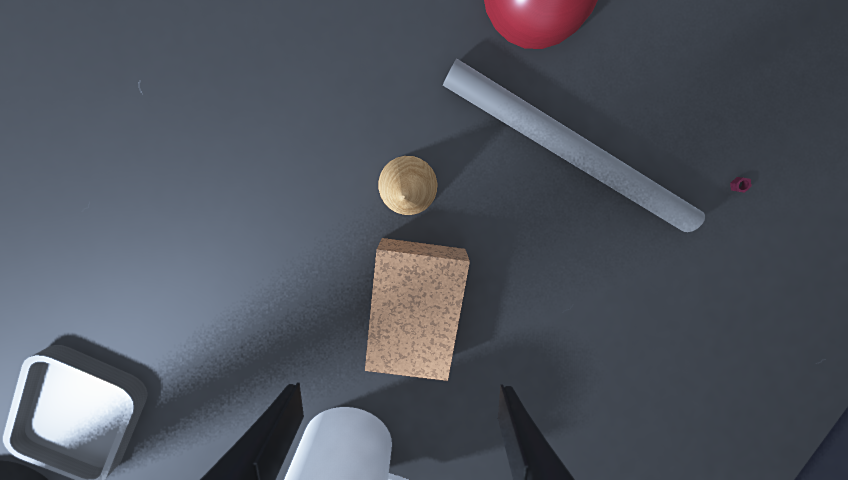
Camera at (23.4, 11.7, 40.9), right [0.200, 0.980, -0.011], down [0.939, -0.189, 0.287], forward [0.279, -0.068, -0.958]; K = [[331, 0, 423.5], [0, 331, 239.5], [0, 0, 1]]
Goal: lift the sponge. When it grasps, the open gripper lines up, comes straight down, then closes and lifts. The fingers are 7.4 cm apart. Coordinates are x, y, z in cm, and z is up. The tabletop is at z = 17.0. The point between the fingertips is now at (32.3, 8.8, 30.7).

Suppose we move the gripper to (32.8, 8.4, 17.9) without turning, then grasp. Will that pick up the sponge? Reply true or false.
false

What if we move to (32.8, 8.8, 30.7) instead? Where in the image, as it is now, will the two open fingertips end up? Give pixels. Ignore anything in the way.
(305, 409) and (500, 411)

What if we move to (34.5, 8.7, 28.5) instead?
(330, 402) and (491, 404)

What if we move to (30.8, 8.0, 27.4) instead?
(301, 322) and (461, 323)
